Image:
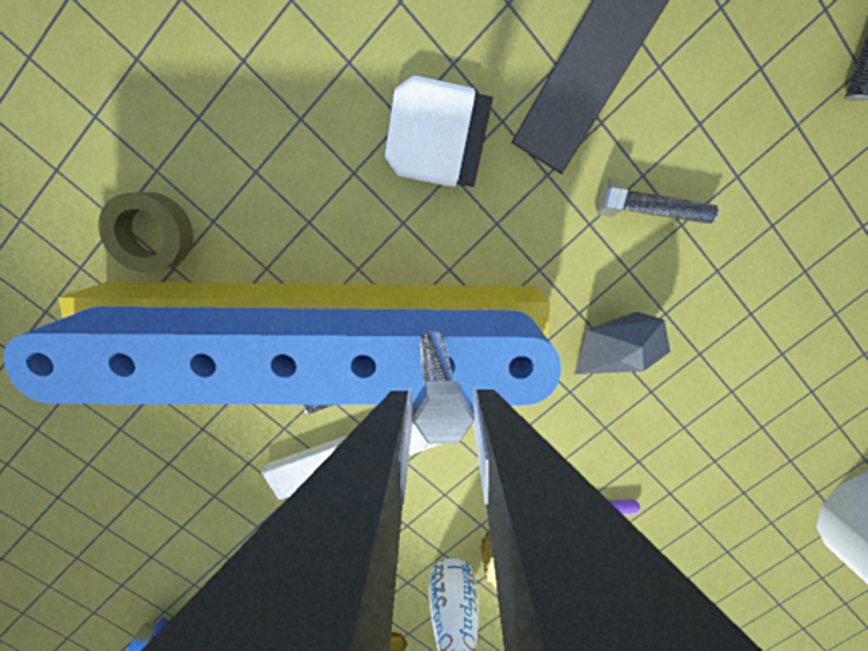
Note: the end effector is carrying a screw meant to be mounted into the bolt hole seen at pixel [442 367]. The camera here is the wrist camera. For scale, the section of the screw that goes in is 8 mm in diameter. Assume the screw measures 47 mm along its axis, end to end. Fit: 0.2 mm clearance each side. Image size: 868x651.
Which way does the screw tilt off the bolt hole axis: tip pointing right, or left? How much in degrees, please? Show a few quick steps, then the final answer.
Tip at (432, 341)
30 mm back along its center line: (438, 385)
If it were straight, that would be at (434, 383)
The difference has a component of 4.5 px right
At about 3.95 px/mm, that's 4.5 / 3.95 = 1.1 mm
Its tail end leans asin(1.1 / 30) = 2° that way, so its tip points left
=> Left, 2 degrees
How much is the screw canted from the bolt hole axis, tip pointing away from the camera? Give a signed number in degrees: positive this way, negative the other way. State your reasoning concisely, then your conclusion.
Tip at (432, 341)
30 mm back along its center line: (438, 385)
If it were straight, that would be at (434, 383)
The difference has a component of 2.7 px away from the camera
At about 3.58 px/mm, that's 2.7 / 3.58 = 0.8 mm
Its tail end leans asin(0.8 / 30) = 2° that way, so its tip points toward the camera
=> -2
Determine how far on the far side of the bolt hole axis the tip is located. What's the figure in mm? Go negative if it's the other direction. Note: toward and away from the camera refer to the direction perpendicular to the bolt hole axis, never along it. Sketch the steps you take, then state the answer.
Tip at (432, 341), bolt hole at (442, 367)
Gap along the axis ≈ 0.3 mm
Pushed straight in, it lands at (432, 341)
Its miss has a component of 26.6 px toward the camera
Scale that way ≈ 2.9 px/mm
Offset = 26.6 / 2.9 = 9.2 mm
=> -9.2
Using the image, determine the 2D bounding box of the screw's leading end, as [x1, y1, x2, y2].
[420, 330, 444, 352]
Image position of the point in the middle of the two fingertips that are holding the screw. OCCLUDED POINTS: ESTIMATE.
(442, 405)
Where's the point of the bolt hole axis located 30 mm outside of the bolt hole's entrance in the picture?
(447, 413)
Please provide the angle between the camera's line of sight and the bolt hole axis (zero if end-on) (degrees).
24 degrees
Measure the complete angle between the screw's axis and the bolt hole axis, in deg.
3 degrees
